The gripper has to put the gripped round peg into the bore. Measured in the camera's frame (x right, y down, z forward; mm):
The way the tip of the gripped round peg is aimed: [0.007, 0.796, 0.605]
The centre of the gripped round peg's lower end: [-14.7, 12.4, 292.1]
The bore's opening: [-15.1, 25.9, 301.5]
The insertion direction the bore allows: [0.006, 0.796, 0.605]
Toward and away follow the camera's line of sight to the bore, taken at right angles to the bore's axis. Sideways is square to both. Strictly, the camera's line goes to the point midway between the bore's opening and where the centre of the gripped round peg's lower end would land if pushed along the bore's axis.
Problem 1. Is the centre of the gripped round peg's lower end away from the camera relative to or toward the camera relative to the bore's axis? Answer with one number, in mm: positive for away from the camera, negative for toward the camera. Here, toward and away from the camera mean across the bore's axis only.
+0.7
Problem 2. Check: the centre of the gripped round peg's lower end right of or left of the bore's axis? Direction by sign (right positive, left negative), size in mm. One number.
+0.6
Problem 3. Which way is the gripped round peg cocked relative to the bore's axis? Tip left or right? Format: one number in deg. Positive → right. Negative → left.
+0.1
